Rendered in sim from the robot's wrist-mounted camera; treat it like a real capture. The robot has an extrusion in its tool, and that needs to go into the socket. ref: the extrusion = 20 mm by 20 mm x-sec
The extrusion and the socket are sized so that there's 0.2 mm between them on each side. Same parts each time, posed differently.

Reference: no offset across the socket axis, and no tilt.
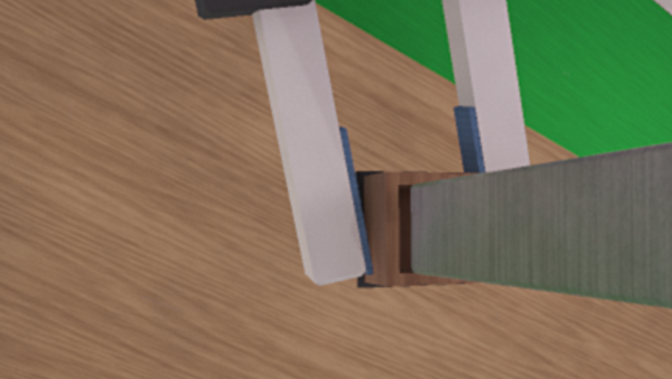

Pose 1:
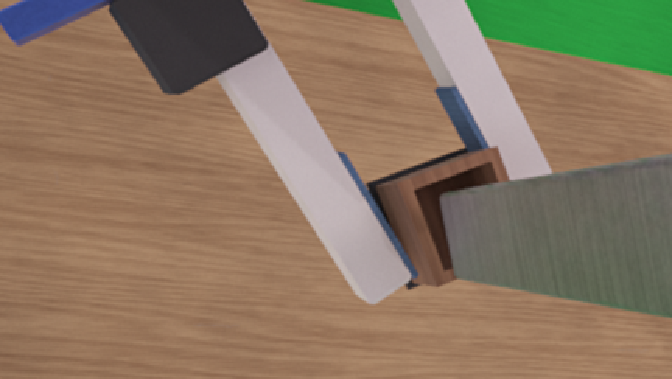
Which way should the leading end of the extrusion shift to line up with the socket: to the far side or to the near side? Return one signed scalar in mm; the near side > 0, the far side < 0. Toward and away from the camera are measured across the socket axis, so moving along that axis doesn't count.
1.4
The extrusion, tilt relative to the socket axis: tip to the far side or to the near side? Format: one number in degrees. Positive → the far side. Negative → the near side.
4.1
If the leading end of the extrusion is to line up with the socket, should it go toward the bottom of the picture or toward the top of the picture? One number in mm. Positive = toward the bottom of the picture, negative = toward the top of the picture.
-3.3
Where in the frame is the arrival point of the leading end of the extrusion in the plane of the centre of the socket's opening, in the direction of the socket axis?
(473, 228)
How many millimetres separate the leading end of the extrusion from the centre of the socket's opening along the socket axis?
10.5 mm

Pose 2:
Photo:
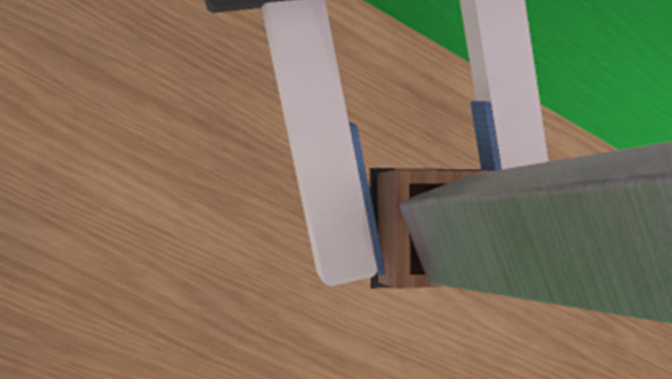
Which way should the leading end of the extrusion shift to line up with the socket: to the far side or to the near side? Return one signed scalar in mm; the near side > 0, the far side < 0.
-0.1
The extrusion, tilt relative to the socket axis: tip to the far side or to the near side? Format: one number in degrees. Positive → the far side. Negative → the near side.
-3.1
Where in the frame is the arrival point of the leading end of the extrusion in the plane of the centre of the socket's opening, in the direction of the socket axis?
(454, 228)
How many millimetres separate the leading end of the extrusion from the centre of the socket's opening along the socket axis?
0.8 mm

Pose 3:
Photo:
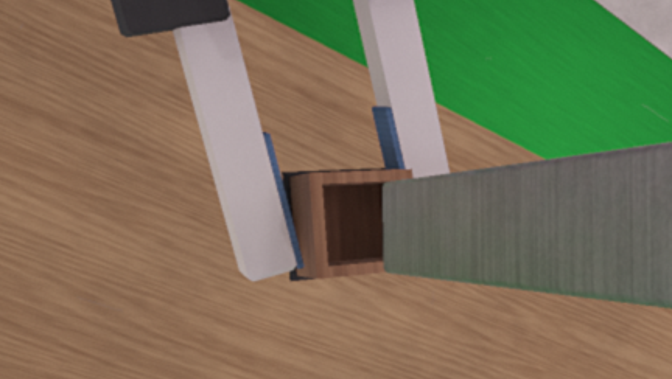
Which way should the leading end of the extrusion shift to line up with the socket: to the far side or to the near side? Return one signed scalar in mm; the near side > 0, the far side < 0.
3.0
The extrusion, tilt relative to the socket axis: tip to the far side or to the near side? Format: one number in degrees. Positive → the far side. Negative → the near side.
0.0
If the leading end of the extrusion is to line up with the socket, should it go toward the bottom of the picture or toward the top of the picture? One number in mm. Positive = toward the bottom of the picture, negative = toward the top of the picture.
-1.3
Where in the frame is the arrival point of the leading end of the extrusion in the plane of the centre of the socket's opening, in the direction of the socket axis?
(377, 227)
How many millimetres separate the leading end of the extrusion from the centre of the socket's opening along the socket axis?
35.5 mm

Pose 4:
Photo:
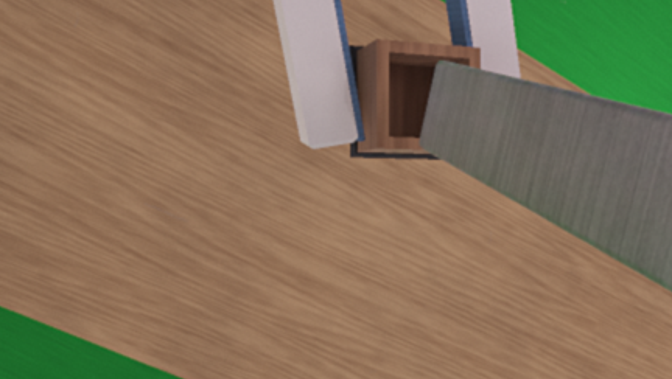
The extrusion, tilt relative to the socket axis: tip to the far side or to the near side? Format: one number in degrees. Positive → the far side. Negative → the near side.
4.6
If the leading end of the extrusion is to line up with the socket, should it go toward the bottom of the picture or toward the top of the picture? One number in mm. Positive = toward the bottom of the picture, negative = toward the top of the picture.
-6.1
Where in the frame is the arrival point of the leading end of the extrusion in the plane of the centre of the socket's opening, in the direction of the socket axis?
(437, 121)
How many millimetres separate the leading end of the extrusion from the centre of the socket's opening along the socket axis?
24.5 mm

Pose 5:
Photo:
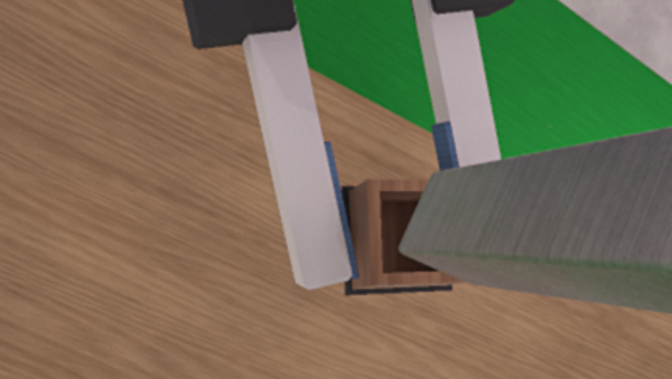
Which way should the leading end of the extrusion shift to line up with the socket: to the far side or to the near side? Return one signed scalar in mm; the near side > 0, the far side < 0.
-0.9
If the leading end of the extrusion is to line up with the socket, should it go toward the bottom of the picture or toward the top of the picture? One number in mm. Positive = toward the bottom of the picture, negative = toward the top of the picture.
-2.0
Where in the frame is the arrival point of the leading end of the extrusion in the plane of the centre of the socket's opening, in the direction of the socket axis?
(421, 239)
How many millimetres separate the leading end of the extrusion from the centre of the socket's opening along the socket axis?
26.5 mm

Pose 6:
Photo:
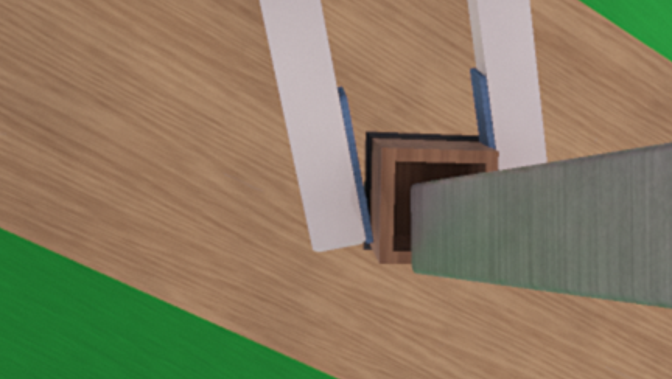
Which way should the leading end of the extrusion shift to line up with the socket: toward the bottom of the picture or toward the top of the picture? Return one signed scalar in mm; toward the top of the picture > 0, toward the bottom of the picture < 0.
4.5
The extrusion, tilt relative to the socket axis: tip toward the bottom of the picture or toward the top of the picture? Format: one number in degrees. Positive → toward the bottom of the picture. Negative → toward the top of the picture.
10.4
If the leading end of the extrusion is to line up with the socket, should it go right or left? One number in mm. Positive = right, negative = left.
-2.7
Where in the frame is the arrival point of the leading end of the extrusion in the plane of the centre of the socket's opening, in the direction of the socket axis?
(452, 225)
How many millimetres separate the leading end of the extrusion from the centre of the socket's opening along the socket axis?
Can't tell exactly when looking along the axis: probably 0 to 12 mm. A look from the side would help.

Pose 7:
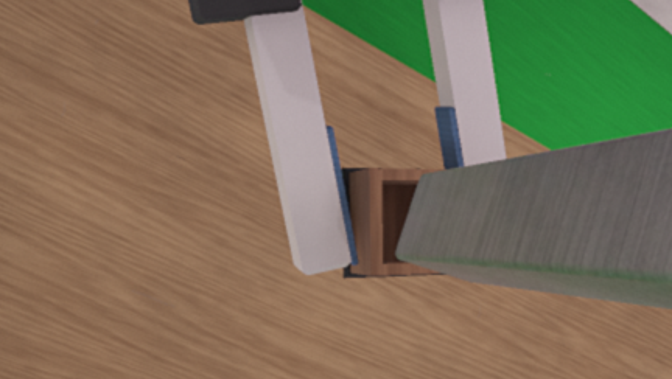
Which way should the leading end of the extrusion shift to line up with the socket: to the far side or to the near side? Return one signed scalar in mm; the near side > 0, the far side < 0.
-1.8
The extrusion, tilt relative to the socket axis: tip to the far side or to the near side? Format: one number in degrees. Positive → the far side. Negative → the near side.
0.0
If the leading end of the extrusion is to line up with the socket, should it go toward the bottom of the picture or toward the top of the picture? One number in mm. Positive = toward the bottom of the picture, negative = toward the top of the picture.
-1.8
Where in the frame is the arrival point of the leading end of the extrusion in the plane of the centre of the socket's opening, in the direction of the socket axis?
(416, 229)
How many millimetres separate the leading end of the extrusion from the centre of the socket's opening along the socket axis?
24.7 mm
